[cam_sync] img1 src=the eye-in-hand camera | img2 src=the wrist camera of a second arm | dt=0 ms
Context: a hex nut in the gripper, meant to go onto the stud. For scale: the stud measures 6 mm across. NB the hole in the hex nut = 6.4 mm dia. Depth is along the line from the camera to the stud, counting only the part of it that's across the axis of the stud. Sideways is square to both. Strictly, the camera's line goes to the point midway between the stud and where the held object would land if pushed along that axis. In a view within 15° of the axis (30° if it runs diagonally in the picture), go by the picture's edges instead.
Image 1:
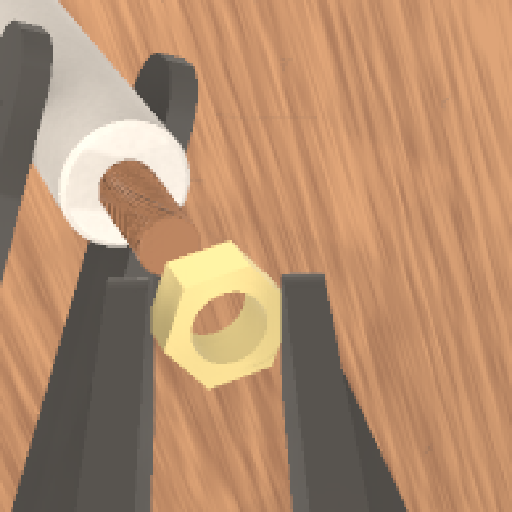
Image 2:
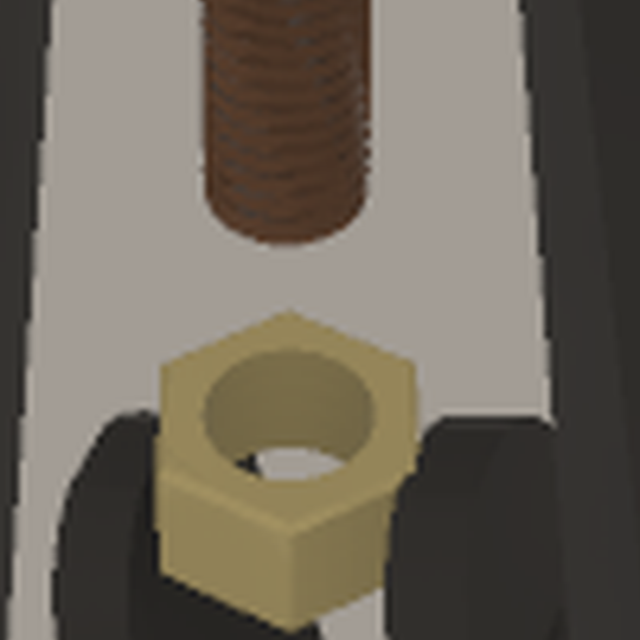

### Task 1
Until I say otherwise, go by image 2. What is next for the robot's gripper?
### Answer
It's lined up and straight, so guide it straight on.
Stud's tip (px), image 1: (170,247)
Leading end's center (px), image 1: (208,300)
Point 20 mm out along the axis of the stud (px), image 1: (246,353)
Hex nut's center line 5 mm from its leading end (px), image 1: (228,327)
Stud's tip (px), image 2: (286,191)
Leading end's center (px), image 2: (288,413)
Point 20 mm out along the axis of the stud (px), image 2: (288,591)
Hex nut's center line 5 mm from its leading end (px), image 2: (289,510)
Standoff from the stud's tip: 10.9 mm
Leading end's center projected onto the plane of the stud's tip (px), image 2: (288,188)
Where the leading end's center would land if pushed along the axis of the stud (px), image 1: (170,246)
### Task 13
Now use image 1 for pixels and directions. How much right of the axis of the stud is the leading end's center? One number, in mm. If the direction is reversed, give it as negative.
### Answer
0.1
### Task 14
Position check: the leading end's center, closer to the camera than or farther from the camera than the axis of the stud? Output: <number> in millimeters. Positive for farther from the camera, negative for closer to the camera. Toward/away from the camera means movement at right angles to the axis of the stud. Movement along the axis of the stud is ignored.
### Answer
-0.1
